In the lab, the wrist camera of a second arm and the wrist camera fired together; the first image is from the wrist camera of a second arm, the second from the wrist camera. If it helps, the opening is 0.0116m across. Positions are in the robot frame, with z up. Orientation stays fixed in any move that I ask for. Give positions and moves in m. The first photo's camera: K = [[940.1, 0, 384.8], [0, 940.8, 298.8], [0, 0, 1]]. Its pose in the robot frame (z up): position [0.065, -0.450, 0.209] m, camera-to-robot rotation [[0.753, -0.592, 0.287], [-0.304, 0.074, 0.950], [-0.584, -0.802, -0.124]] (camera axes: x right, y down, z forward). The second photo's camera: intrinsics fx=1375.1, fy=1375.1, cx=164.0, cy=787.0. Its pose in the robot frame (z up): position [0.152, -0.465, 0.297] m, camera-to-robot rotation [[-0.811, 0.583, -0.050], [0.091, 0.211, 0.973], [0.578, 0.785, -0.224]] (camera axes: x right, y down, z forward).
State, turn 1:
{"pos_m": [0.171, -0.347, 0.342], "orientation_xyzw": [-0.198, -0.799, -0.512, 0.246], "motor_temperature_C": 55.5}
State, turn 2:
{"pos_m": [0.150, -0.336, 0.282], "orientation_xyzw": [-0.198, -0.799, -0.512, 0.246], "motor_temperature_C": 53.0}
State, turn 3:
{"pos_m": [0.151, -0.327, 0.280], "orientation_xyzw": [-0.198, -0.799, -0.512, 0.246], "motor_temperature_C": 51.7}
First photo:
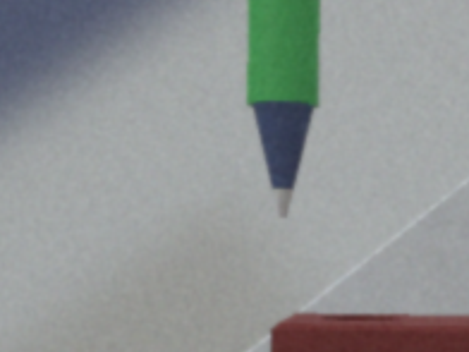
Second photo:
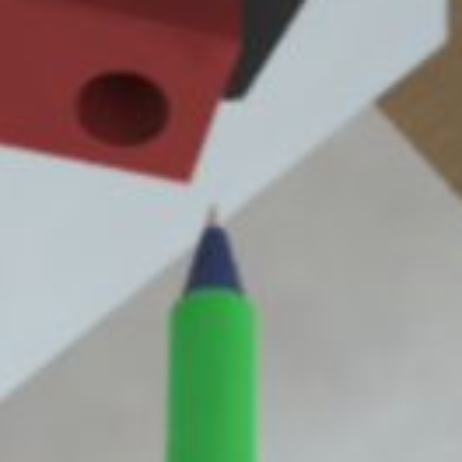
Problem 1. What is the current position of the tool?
[0.151, -0.327, 0.280]
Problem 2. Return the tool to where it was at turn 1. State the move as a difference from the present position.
[0.020, -0.020, 0.062]
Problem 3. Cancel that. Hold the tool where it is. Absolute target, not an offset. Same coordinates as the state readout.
[0.151, -0.327, 0.280]
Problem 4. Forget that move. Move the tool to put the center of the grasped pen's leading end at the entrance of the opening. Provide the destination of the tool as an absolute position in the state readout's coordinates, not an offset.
[0.152, -0.327, 0.262]
